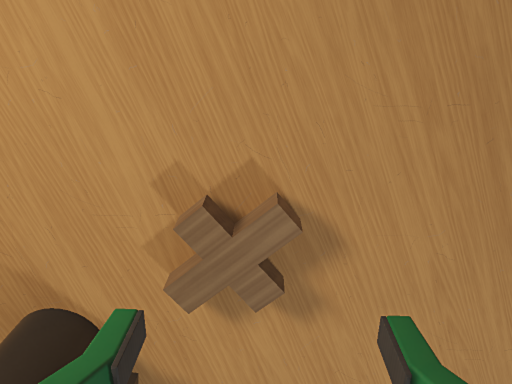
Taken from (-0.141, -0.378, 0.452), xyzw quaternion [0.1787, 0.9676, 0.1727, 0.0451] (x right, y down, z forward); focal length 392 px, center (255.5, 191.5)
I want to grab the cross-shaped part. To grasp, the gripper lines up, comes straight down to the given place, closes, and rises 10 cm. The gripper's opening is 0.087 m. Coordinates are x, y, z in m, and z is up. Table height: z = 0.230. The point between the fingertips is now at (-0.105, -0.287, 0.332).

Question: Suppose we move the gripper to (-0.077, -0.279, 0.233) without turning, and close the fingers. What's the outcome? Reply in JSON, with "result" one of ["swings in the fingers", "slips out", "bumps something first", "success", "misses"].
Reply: {"result": "success"}

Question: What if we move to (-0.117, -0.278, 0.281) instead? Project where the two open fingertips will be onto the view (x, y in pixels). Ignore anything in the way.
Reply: (205, 260) and (380, 264)
